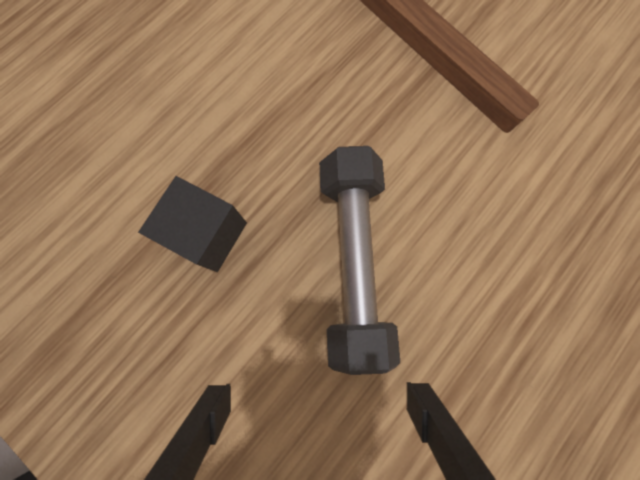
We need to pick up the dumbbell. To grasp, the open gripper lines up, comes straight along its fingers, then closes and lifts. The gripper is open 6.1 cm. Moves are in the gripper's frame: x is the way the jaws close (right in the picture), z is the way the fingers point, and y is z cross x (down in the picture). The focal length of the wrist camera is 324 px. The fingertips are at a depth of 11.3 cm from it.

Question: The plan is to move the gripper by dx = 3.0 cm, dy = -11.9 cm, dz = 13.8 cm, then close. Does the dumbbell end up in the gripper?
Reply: No

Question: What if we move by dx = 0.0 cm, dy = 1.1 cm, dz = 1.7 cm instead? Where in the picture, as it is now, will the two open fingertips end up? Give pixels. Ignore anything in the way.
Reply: (242, 401) and (394, 400)

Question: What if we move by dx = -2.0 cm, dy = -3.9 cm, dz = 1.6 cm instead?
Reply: (189, 277) and (345, 276)

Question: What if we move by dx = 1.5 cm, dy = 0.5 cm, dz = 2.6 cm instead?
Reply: (282, 375) and (424, 374)

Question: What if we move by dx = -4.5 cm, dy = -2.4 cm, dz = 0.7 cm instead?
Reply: (111, 324) and (277, 323)

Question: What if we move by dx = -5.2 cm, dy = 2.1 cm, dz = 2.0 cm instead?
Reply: (119, 421) and (267, 420)

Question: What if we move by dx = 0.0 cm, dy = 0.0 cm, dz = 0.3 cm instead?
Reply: (233, 392) and (403, 390)

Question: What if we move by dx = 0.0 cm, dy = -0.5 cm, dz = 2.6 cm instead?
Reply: (247, 352) and (389, 351)
